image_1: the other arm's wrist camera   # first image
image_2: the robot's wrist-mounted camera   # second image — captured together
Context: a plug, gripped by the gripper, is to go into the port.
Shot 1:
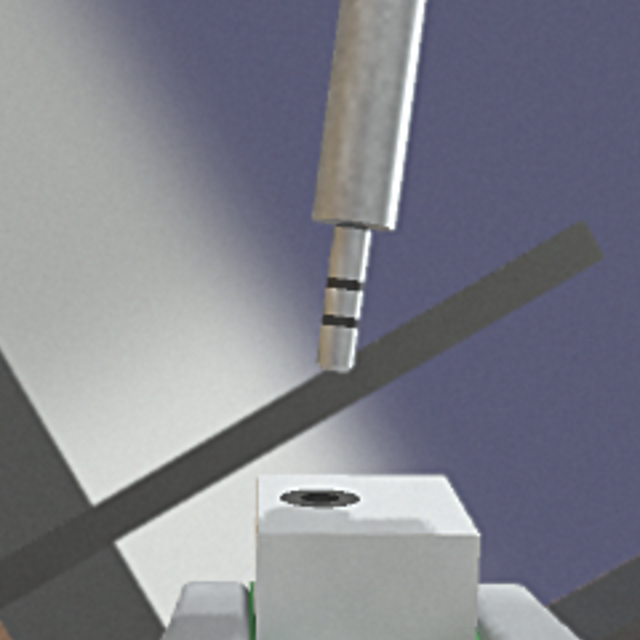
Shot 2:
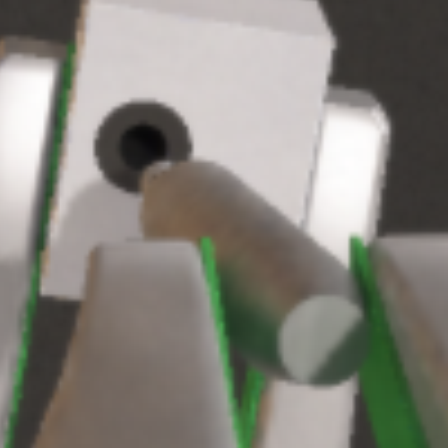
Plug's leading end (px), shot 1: x=333, y=370
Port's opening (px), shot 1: x=320, y=498
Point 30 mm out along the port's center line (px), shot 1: x=326, y=183
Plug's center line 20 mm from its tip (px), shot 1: x=361, y=161
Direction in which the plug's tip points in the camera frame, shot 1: [-0.13, 0.99, 0.05]
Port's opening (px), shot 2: x=143, y=147
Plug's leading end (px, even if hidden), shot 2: x=162, y=183
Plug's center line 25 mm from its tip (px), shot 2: x=225, y=244
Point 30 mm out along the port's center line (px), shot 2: x=152, y=258
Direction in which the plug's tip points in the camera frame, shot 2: [-0.16, -0.09, 0.98]
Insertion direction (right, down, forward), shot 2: [-0.03, -0.20, 0.98]
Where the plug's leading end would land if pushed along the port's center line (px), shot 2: x=158, y=141
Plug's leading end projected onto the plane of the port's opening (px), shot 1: x=330, y=497

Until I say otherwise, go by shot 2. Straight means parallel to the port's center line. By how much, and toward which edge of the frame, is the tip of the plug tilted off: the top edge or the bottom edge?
6.0° toward the bottom edge

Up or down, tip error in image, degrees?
Down 6.0°

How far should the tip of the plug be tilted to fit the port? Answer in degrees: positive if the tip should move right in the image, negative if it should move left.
+7.9°

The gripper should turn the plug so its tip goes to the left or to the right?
So the tip goes to the right.

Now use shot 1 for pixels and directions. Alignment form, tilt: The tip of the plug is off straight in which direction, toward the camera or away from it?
The tip is off straight by 7.6° toward the camera.

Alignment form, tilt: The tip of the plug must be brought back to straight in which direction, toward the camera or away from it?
The tip must be brought back 7.6° away from the camera.

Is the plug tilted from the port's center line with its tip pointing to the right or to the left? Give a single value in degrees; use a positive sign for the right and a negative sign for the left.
-6.4

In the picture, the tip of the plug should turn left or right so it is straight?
right

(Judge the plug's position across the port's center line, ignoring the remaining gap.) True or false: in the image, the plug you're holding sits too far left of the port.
False
